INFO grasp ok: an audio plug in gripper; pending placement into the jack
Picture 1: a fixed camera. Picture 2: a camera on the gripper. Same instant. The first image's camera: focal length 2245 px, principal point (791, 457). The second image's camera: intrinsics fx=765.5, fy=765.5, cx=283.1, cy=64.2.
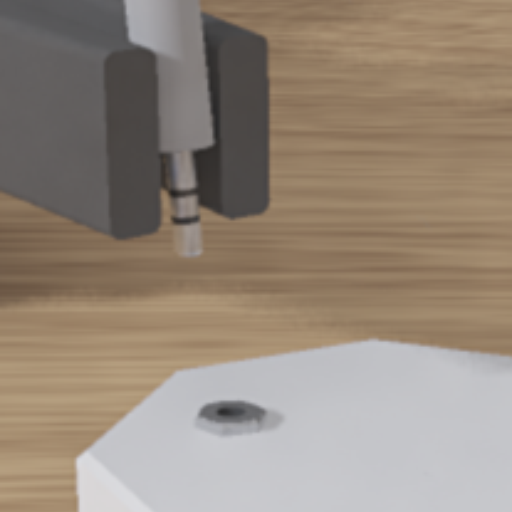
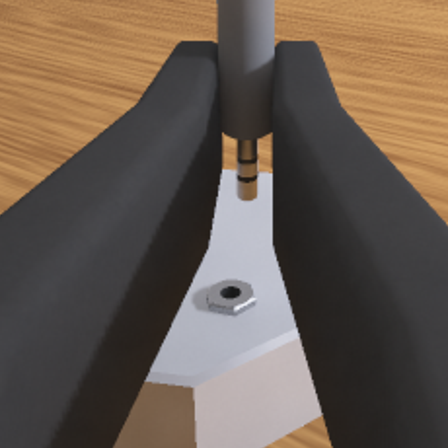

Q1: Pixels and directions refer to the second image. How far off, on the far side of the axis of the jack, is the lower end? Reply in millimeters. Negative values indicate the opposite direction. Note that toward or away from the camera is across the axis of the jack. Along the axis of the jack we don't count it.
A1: -3
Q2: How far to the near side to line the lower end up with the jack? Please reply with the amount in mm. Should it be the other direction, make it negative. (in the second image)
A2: -3
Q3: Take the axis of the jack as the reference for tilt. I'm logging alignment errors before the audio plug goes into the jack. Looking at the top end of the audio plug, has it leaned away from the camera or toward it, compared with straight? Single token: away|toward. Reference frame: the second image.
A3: toward
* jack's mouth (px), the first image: (230, 412)
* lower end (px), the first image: (189, 254)
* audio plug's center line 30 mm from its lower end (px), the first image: (163, 16)
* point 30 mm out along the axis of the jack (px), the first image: (226, 191)
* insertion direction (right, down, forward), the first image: [-0.08, 0.92, 0.38]
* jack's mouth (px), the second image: (230, 292)
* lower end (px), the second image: (247, 197)
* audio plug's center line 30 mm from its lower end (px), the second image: (246, 35)
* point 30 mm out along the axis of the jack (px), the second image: (226, 143)
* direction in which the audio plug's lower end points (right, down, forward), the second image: [-0.01, 0.90, 0.43]
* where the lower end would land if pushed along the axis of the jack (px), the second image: (249, 303)
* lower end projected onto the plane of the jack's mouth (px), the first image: (193, 410)
